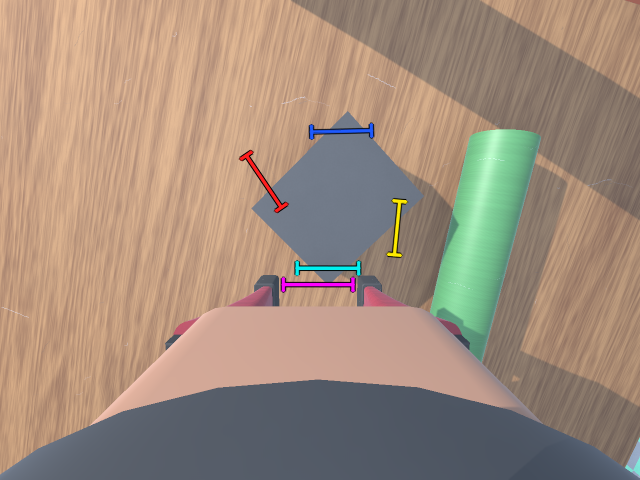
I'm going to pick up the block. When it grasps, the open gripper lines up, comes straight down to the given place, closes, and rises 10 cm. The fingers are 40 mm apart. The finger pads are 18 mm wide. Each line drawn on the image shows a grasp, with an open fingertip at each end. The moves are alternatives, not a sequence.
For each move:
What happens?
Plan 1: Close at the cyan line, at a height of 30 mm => It slips out as the fingers close.
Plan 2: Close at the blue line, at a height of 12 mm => It slips out as the fingers close.
